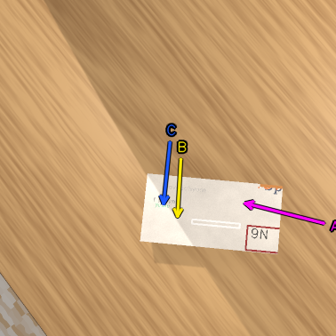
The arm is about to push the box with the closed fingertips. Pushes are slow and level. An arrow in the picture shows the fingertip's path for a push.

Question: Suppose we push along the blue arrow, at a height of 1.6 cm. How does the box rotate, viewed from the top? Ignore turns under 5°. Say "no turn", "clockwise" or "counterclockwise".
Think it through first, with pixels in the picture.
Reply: The push goes from [169, 142] to [163, 203].
In the picture, it goes mostly down.
The center of mass is at [211, 212].
The push's line passes left of the center of mass.
Pushing down, left of the center of mass, turns it counterclockwise.
Answer: counterclockwise
